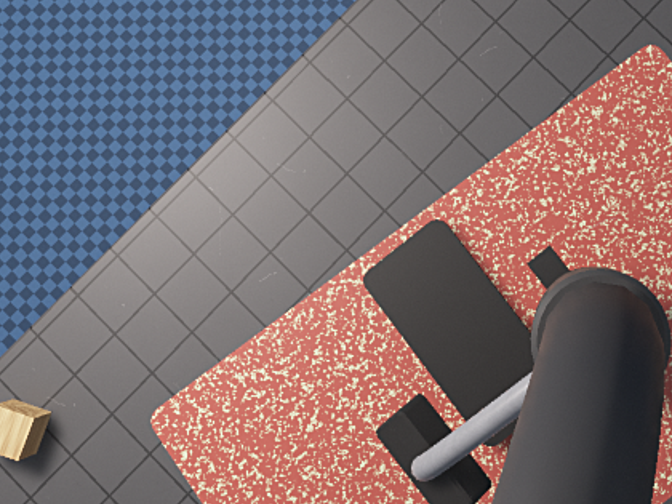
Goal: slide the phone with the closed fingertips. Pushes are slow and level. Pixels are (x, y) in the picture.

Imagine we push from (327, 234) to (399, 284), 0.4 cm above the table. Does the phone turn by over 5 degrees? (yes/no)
no
